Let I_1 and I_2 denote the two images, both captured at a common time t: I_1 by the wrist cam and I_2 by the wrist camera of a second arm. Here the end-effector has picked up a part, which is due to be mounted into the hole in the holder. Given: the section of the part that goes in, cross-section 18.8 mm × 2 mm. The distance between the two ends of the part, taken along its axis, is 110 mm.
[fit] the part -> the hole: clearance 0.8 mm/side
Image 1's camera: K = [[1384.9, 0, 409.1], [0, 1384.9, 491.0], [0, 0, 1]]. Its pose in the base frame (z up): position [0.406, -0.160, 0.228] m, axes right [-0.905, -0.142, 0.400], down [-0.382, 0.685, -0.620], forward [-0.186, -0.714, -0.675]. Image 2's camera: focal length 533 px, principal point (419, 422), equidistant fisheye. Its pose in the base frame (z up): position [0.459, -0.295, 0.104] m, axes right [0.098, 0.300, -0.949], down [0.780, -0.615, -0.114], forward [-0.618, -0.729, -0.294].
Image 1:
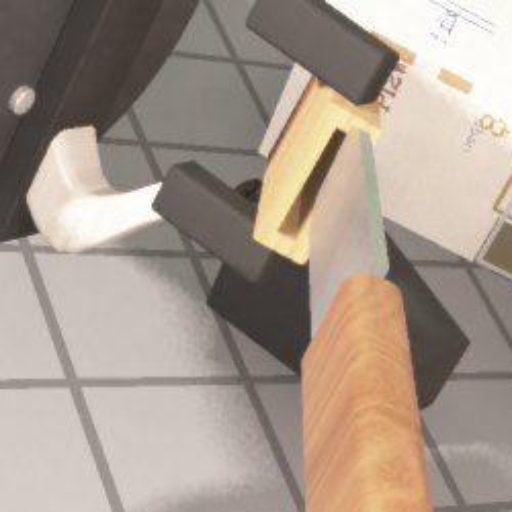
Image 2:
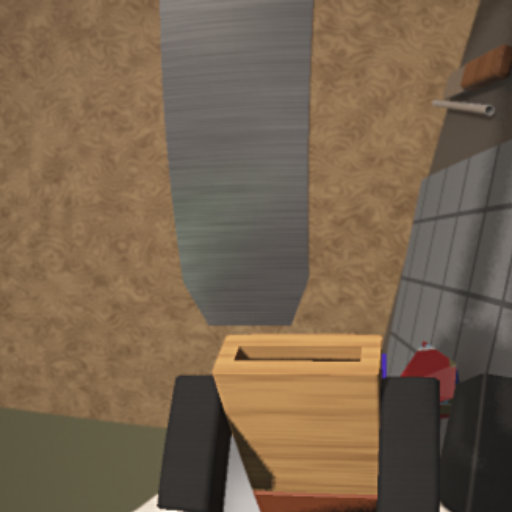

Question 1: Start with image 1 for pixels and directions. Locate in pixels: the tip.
(336, 162)
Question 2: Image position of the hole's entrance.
(315, 185)
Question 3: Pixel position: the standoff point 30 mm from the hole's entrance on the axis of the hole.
(309, 254)
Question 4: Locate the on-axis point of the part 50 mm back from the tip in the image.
(350, 321)
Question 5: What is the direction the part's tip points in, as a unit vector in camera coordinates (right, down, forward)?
[-0.08, -0.60, 0.79]
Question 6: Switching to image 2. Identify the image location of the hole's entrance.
(297, 353)
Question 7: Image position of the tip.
(250, 323)
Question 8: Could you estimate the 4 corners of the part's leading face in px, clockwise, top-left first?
(210, 322), (292, 321), (291, 325), (208, 325)
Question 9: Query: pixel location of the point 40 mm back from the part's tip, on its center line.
(235, 55)
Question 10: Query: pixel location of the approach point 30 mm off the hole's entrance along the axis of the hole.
(273, 174)
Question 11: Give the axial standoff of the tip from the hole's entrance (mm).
6 mm
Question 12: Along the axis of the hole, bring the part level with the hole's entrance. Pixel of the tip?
(256, 352)
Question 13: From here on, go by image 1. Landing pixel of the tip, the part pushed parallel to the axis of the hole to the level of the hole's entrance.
(337, 150)
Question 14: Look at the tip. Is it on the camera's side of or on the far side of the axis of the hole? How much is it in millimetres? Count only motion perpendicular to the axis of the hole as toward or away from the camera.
camera's side, 6 mm
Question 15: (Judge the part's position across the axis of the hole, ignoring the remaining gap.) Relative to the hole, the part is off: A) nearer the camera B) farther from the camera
A
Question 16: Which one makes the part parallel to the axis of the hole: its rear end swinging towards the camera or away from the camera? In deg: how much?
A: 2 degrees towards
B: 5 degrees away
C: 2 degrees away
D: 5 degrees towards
D
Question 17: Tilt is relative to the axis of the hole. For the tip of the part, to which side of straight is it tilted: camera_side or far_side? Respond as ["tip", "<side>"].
["tip", "camera_side"]
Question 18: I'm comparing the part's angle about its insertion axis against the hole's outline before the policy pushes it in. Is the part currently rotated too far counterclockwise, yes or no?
Yes.
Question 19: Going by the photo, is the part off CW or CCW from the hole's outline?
It's off 5° CCW.
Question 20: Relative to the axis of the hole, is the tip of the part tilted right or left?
left
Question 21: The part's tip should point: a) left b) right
b
